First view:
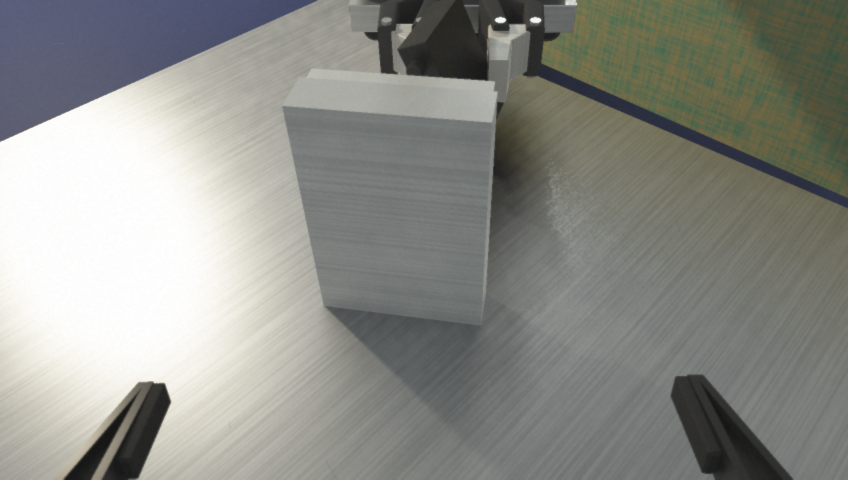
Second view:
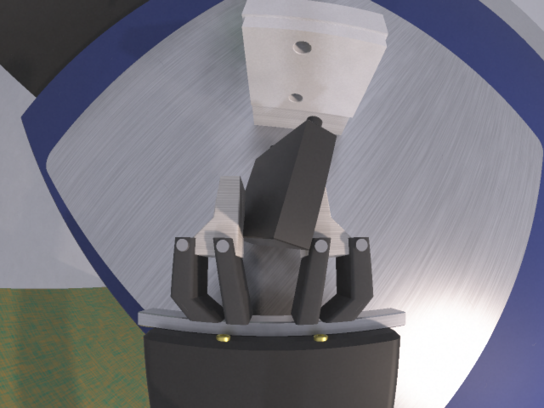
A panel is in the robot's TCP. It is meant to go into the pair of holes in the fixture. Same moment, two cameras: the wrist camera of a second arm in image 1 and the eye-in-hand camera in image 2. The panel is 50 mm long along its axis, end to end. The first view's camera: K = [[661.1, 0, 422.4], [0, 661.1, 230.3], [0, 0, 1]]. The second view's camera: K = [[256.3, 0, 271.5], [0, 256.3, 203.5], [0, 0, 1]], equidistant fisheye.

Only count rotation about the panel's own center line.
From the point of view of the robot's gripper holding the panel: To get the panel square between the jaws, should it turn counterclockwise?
Yes
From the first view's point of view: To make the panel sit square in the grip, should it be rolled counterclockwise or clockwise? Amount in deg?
Clockwise, 24°
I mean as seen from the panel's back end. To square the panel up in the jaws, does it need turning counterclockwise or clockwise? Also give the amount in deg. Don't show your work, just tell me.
Counterclockwise, 24°
